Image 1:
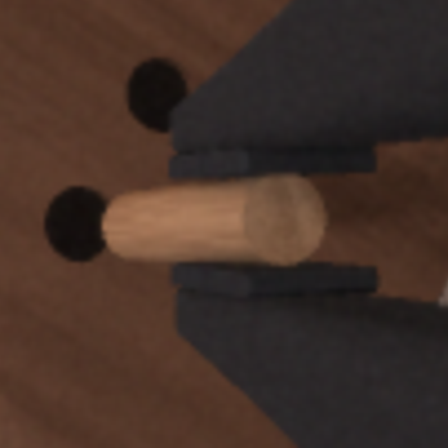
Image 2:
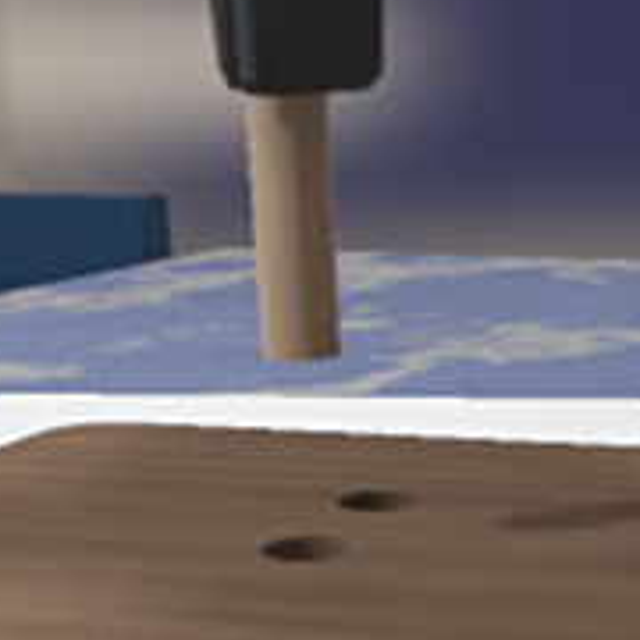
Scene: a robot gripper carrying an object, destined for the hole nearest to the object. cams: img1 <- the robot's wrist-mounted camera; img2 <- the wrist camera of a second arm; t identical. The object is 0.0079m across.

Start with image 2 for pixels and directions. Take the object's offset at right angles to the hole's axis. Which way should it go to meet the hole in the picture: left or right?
Left
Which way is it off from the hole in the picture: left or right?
Right
